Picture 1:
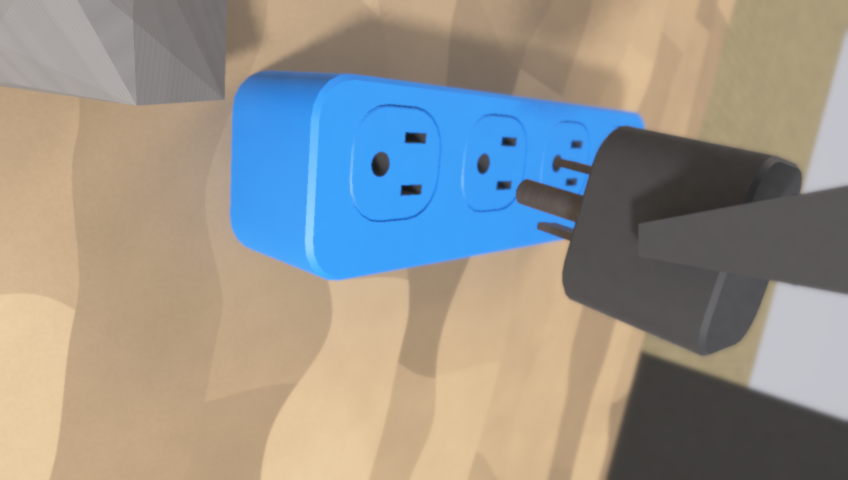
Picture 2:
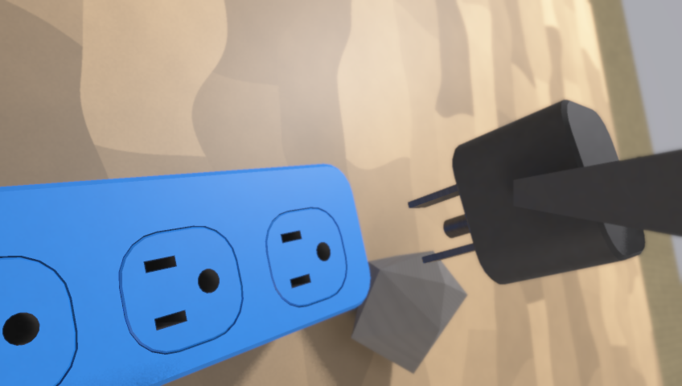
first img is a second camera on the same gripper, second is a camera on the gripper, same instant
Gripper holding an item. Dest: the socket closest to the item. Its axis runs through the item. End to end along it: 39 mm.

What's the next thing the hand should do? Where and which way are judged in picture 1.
Swing the item's rear end 6° up in the image, pivoting on its leading end. Turn it 5° counterclockwise, as seen from its rear end. Shift the item 0.7 mm up in the image and 3.2 mm farther from the camera. Then push it straight in.

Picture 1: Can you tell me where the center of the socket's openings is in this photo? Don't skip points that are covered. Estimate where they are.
(398, 164)

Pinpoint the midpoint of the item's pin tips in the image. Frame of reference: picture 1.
(539, 192)

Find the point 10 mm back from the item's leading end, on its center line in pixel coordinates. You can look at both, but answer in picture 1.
(585, 207)

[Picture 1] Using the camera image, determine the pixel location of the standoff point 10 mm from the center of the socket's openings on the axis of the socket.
(429, 169)

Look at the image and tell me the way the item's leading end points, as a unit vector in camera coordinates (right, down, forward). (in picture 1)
[-0.70, -0.30, 0.65]

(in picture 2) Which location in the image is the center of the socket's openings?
(309, 255)

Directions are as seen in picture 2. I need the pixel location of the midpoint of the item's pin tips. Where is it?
(434, 230)

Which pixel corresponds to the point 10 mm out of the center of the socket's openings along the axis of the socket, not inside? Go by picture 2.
(333, 250)

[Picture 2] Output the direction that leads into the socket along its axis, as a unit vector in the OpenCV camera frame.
[-0.70, 0.21, 0.68]

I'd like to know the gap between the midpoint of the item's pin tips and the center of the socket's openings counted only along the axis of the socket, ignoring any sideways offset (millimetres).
41.6

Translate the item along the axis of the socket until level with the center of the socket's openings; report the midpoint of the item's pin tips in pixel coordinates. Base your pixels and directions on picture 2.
(317, 252)

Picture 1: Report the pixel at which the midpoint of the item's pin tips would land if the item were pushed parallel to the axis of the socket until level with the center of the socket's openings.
(388, 165)
